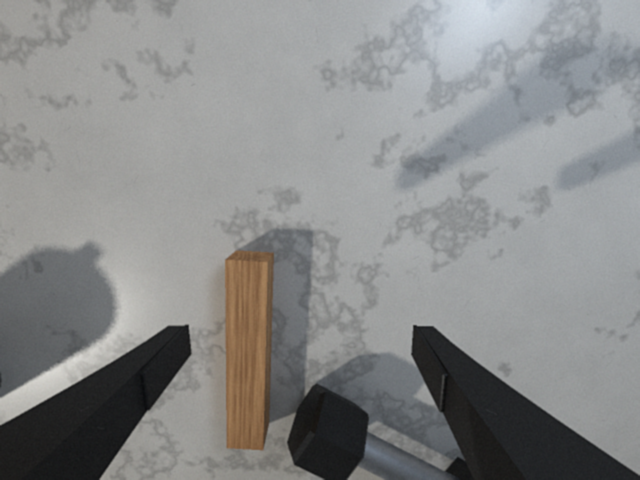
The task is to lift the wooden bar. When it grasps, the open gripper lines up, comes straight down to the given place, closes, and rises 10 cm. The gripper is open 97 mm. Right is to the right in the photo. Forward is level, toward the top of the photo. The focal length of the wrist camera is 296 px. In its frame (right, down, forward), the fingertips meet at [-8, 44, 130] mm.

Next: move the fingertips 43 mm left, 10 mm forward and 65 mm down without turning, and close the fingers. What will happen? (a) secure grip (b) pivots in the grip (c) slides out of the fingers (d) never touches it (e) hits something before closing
d

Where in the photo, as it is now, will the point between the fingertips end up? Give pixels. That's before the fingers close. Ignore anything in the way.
[241, 270]

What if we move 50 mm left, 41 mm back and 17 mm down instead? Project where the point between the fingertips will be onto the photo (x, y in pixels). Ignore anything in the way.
[209, 392]

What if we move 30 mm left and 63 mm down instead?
[261, 286]
